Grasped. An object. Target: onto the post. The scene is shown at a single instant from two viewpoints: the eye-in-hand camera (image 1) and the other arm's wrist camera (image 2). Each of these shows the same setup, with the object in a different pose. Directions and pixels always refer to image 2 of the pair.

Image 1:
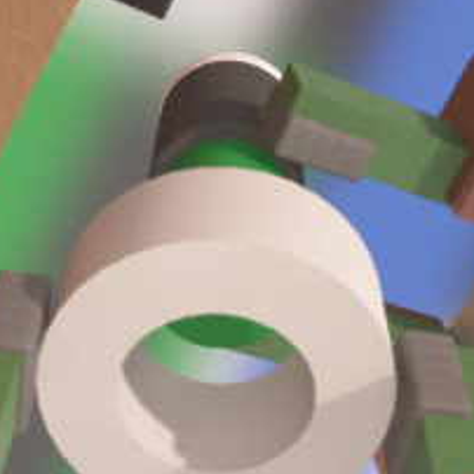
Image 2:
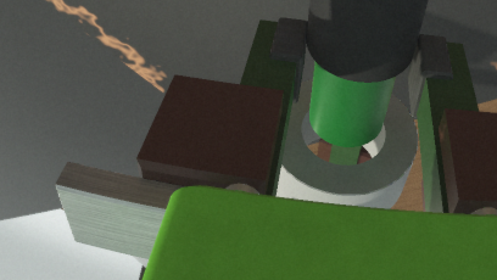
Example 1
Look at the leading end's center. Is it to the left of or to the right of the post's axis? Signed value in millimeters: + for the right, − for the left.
0.0

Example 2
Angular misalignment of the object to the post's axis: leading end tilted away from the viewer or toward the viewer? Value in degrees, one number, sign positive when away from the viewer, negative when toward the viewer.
0

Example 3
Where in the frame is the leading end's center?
(343, 130)

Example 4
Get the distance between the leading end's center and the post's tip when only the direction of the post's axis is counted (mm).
5.9

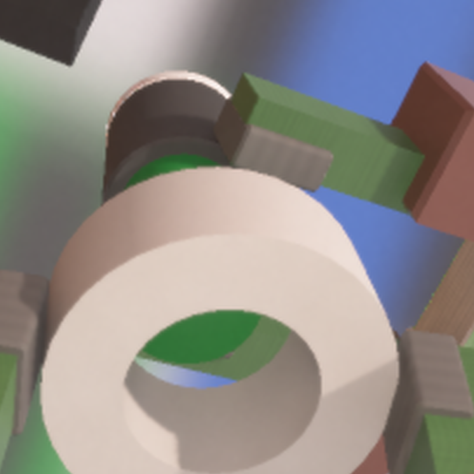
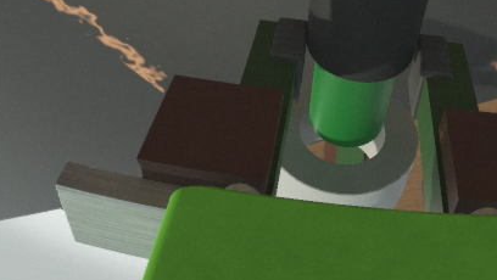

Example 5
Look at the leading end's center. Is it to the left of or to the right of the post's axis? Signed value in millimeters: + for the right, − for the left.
-0.3

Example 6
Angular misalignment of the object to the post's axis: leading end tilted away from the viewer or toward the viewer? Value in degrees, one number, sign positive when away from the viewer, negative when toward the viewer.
3

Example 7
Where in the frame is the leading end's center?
(342, 129)

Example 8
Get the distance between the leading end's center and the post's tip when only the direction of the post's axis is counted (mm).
3.0

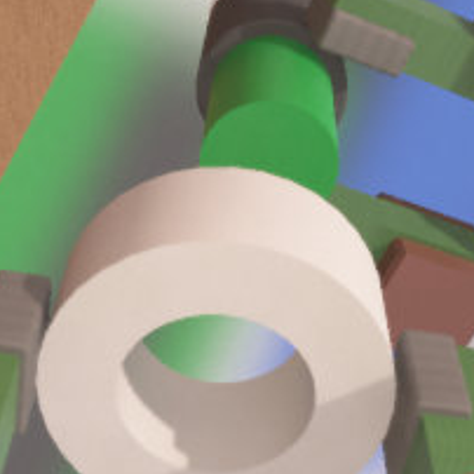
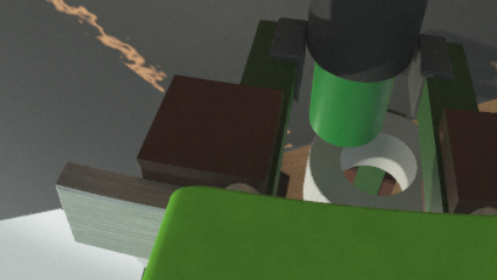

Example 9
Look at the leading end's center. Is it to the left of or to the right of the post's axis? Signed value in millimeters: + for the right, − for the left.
12.0

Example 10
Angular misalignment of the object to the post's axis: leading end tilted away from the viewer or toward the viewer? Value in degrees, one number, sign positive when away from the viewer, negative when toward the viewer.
1

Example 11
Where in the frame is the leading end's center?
(378, 162)

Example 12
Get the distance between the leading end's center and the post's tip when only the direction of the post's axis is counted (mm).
21.0
